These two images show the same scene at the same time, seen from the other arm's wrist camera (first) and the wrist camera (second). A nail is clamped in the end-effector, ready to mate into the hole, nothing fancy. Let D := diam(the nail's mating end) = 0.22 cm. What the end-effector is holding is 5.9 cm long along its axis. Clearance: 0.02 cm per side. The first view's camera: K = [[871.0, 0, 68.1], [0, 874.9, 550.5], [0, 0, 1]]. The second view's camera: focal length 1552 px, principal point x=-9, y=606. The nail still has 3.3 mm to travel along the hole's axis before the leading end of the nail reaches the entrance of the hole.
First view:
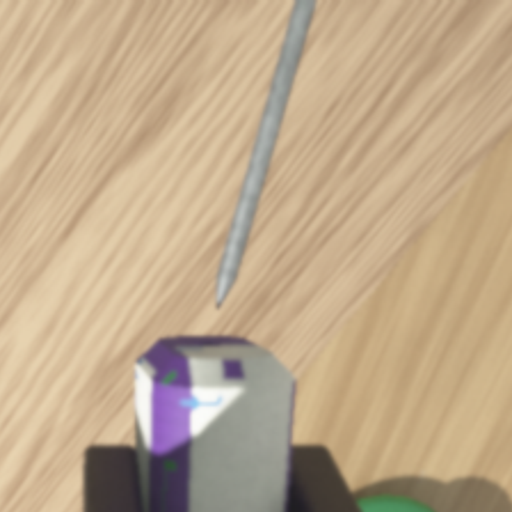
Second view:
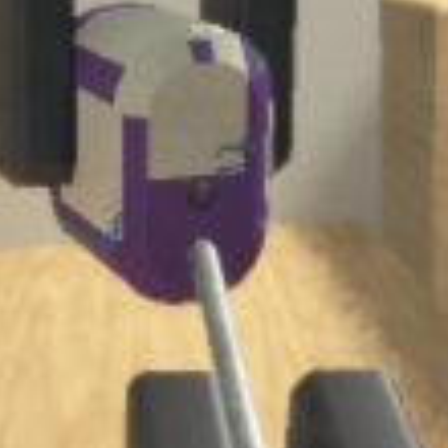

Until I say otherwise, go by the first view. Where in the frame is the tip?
x=217, y=309
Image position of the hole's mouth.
x=208, y=344
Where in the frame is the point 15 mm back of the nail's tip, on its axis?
x=259, y=162
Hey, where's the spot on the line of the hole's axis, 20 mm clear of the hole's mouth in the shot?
x=216, y=133
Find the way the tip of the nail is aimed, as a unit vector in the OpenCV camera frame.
[-0.25, 0.94, 0.23]
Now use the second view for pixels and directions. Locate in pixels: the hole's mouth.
x=202, y=194
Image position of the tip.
x=199, y=240
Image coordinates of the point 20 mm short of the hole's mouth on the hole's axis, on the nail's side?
x=298, y=253
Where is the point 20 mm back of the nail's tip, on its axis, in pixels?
x=222, y=337
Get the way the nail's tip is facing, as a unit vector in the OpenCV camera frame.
[0.03, -0.56, 0.83]
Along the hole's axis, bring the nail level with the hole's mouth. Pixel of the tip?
x=185, y=230
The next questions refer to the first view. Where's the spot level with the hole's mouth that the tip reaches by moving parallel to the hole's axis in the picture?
x=216, y=340
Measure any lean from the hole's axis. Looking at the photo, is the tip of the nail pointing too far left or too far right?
It's pointing too far left.
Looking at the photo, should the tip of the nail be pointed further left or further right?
It should be pointed further right.
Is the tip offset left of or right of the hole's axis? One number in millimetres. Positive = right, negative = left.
0.8
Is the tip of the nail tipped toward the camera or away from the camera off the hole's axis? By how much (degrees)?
9° toward
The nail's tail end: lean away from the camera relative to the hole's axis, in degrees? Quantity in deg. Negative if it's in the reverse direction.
9
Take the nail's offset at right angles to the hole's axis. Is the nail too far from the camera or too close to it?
Too far from the camera, by 3.2 mm.
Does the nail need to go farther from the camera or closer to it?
Closer to the camera, by 3.2 mm.
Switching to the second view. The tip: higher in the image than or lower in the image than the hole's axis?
lower
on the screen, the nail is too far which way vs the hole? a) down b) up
a
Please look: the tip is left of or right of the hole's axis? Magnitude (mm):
1.3 mm left
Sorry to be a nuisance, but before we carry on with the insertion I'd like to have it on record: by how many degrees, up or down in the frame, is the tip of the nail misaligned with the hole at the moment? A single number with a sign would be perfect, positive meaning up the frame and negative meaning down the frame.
+6°
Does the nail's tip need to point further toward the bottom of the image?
Yes
